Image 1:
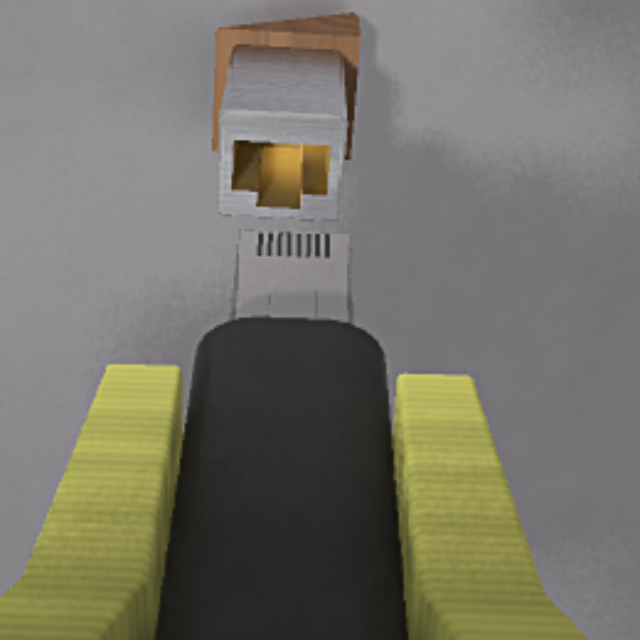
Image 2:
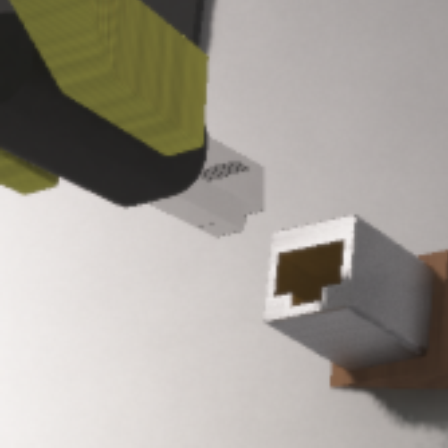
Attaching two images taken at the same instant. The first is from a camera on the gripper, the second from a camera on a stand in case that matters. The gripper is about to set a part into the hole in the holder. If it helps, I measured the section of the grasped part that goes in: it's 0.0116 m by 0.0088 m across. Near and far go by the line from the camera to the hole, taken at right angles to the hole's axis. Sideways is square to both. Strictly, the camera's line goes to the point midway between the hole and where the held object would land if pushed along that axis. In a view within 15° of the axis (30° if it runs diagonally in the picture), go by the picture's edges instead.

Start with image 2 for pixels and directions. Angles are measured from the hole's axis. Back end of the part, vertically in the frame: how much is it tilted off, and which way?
4°, down
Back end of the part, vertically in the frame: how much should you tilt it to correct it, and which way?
4°, up
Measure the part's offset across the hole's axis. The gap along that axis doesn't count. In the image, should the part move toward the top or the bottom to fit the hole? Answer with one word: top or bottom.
bottom
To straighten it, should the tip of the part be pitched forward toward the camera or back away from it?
The tip should be pitched forward toward the camera.
